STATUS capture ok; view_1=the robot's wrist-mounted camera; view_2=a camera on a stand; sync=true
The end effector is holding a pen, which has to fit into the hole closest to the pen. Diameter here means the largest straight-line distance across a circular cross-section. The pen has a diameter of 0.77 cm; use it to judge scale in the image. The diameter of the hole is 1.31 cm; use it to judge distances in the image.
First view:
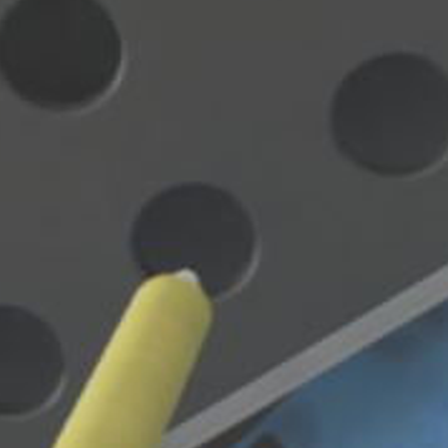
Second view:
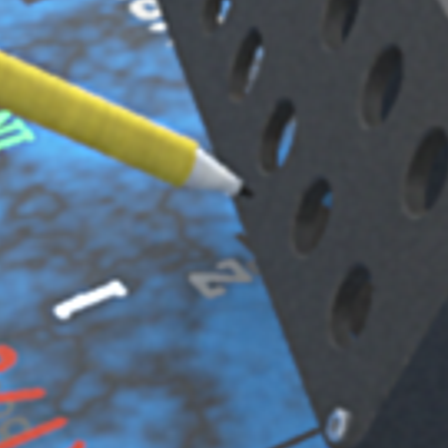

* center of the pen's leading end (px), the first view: (191, 271)
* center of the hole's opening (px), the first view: (195, 245)
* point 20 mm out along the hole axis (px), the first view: (188, 310)
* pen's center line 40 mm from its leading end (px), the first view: (116, 427)
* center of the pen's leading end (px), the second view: (253, 195)
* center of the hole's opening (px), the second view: (310, 216)
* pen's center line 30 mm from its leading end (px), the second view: (81, 117)
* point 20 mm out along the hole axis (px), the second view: (200, 181)
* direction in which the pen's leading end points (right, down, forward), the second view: [0.80, 0.28, 0.53]
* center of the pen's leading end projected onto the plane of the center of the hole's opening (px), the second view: (312, 214)
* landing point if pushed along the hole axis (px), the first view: (195, 237)
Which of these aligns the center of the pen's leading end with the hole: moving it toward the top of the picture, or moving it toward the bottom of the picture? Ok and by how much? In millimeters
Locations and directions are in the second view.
0 mm
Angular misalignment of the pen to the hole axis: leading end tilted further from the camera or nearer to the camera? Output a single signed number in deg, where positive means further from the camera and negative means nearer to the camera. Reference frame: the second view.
-3
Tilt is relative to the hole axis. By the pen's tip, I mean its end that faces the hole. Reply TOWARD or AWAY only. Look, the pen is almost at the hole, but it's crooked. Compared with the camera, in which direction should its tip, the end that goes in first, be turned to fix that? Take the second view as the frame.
AWAY
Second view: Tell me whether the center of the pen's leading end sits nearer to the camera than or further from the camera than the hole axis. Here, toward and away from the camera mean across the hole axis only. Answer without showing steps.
nearer
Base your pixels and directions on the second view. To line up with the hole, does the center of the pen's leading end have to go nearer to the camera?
no
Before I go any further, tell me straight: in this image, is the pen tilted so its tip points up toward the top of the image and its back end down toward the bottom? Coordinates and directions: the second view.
No
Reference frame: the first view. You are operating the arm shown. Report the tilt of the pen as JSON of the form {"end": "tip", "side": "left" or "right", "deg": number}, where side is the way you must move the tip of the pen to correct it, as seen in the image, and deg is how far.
{"end": "tip", "side": "left", "deg": 7}
